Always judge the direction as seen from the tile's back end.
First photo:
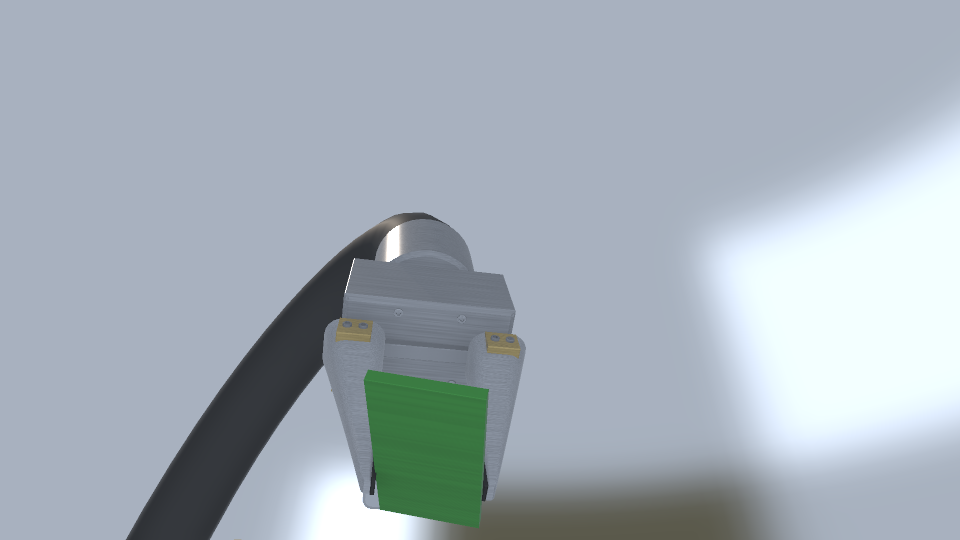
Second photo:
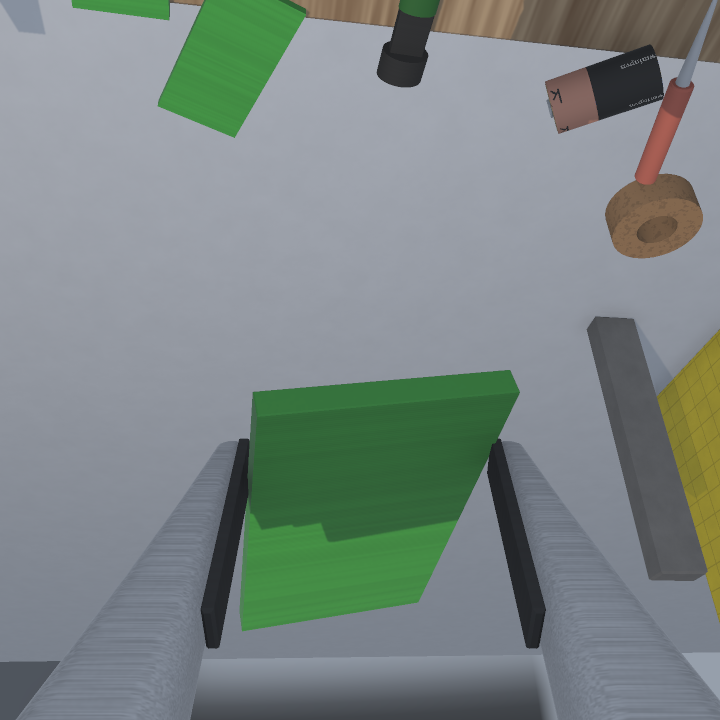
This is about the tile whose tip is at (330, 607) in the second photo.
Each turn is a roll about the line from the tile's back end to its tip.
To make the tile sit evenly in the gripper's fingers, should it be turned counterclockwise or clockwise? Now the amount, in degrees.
clockwise, 13°
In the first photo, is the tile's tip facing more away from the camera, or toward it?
toward
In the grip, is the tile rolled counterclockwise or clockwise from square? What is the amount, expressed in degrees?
counterclockwise, 13°
